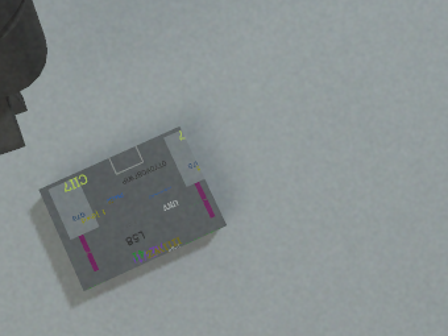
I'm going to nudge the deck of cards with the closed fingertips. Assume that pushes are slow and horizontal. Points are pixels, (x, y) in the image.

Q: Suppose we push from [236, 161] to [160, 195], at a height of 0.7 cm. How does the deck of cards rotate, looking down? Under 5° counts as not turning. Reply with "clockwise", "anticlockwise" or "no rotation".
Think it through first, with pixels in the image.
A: In the image, it goes mostly left.
The center of mass is at [132, 209].
The push's line passes through the center of mass.
Pushing left, through the center of mass, slides it with almost no turn.
Answer: no rotation
